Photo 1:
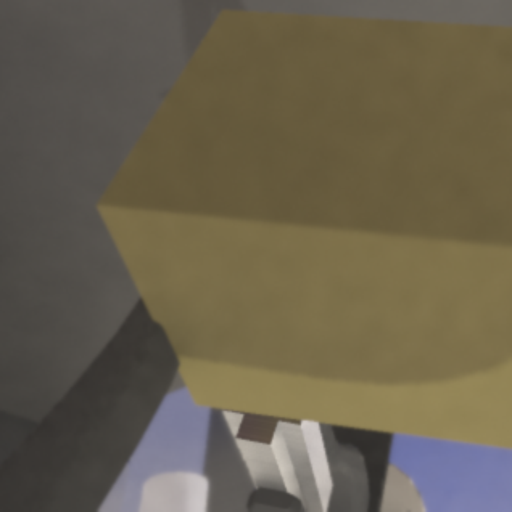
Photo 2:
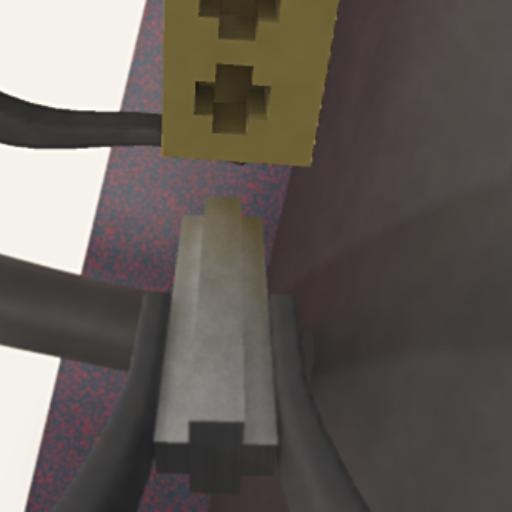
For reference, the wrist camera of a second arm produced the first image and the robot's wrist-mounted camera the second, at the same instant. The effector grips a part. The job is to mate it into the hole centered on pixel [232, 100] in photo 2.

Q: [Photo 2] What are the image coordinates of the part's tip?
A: x=222, y=230

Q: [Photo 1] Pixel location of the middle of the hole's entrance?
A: x=328, y=319

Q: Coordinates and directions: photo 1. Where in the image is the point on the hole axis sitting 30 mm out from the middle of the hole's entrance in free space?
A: x=342, y=407

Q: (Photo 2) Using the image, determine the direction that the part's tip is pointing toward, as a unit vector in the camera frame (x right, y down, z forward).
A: [0.01, -0.56, 0.83]

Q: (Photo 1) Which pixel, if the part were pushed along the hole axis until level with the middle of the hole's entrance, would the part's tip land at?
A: x=238, y=313

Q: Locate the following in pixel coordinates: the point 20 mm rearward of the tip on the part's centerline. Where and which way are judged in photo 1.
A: x=281, y=444

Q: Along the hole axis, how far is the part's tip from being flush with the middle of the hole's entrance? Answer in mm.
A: 29 mm

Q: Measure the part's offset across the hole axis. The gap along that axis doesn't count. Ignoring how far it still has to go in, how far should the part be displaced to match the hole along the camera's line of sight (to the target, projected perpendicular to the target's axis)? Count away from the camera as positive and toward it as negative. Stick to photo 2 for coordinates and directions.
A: -14 mm

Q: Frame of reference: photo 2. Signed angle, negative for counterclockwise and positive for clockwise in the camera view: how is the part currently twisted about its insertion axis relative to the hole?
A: -2.6°

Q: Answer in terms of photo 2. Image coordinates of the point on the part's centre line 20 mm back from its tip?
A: x=219, y=301

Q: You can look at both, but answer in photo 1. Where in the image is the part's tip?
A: x=267, y=399

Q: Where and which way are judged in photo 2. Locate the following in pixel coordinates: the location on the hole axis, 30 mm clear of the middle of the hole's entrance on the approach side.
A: x=231, y=169

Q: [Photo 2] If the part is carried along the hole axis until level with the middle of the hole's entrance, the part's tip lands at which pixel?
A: x=224, y=156
